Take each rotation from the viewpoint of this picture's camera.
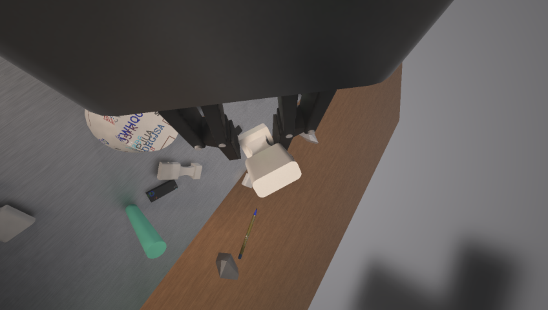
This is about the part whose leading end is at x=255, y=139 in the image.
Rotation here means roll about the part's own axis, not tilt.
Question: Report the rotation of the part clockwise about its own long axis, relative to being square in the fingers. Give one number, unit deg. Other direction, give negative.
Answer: -18

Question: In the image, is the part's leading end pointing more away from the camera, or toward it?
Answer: away
